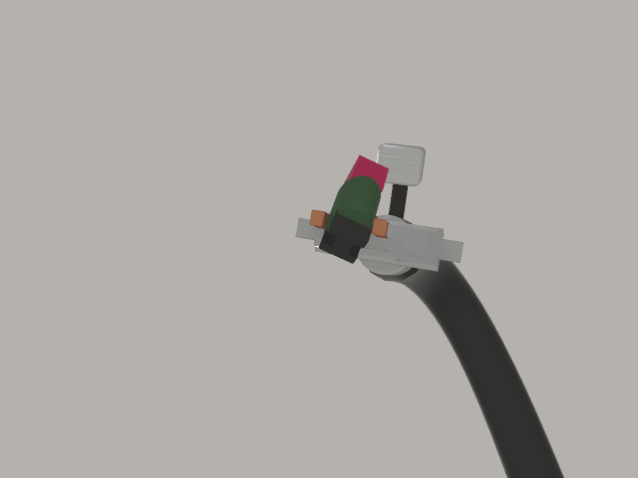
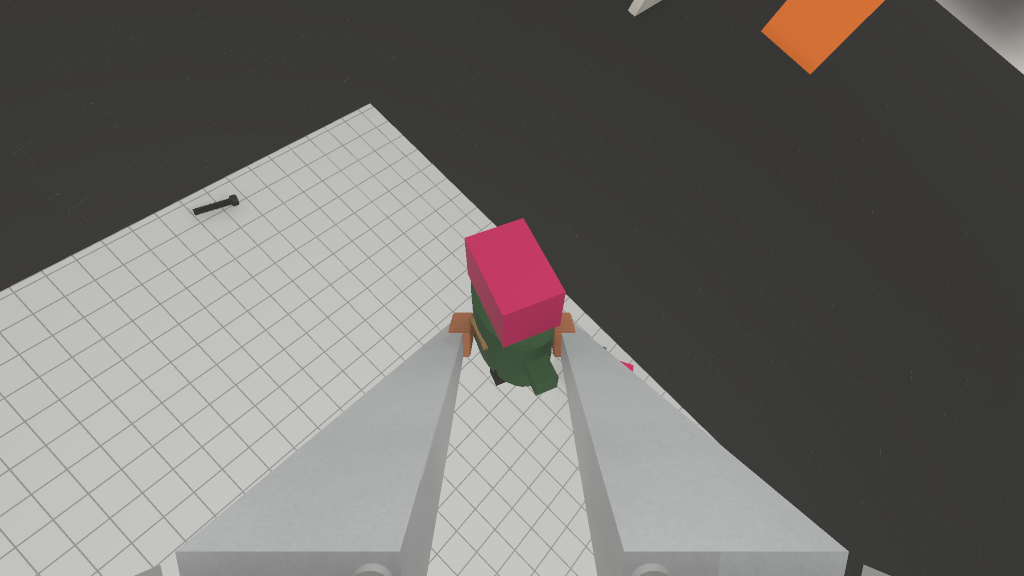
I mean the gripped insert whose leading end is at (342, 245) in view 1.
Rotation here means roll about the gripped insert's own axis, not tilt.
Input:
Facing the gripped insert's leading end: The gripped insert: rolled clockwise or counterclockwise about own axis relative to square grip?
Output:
clockwise

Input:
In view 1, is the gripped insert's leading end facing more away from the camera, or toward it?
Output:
toward
